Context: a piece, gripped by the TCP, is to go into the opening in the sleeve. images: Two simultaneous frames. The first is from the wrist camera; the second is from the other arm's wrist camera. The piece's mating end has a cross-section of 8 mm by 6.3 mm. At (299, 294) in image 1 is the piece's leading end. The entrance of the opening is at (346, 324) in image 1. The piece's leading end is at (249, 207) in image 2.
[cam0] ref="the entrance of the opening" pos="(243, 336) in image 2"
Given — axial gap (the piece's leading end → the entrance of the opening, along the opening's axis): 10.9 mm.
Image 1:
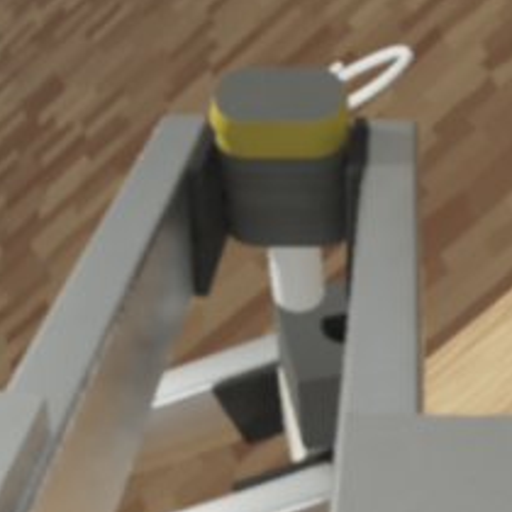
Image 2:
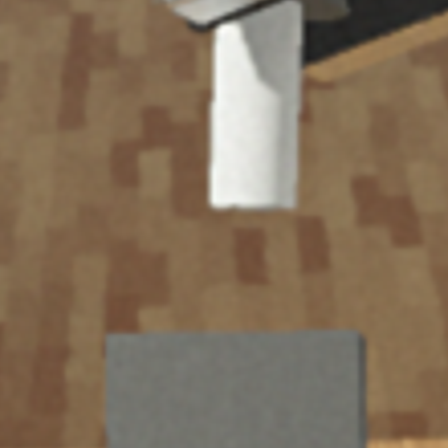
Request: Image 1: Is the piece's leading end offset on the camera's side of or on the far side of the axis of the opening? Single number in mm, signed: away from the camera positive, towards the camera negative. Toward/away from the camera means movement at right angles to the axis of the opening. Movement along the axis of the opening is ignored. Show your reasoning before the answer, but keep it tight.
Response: Image 1: leading end at (299, 294), opening at (346, 324)
Image 2: leading end at (249, 207), opening at (243, 336)
Let g be the gap along the axis, d the offset away from image 1's camera, and s the offset to the right in image 1
s ≈ -7.6 mm
In image 1 it looks 5.2 mm out along the axis: 0.68 g + 0.73 d + 0.02 s = 5.2
In image 2 it looks 11.3 mm out along the axis: 1.0 g - 0.01 d - 0.04 s = 11.3
Solving: g = 11.0 mm, d = -2.9 mm
Answer: -2.9

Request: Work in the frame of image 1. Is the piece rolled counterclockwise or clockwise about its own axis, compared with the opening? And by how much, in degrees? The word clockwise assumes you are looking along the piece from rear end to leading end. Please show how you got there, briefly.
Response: Across its leading end, its midline runs from (276, 293) to (322, 294)
Matched to the opening, that would run from (276, 298) to (322, 289)
So it's rolled about 16° clockwise
Answer: Clockwise, 16 degrees

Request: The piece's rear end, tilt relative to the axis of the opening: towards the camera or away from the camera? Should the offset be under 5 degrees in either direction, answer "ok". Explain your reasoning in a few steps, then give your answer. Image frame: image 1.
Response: Leading end at (299, 294)
30 mm back along its center line: (285, 158)
If it were straight, that would be at (290, 152)
The difference has a component of 5.5 px towards the camera
At about 4.23 px/mm, that's 5.5 / 4.23 = 1.3 mm
Its rear end leans asin(1.3 / 30) = 2° that way, so its leading end points away from the camera
Answer: ok

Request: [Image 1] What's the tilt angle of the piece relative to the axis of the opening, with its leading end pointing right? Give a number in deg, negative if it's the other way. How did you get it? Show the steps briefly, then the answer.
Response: Leading end at (299, 294)
30 mm back along its center line: (285, 158)
If it were straight, that would be at (290, 152)
The difference has a component of 5.4 px left
At about 6.81 px/mm, that's 5.4 / 6.81 = 0.8 mm
Its rear end leans asin(0.8 / 30) = 2° that way, so its leading end points right
Answer: 2

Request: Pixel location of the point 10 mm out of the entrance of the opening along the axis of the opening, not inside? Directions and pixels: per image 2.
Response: (242, 227)

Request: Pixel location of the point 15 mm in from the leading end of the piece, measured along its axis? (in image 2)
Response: (255, 38)

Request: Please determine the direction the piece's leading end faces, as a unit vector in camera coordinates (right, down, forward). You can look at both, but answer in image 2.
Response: [-0.02, 1.00, -0.02]

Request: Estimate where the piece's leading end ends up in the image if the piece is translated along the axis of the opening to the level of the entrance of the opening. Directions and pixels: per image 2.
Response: (250, 332)

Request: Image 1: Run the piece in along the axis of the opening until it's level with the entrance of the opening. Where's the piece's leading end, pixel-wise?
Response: (302, 338)
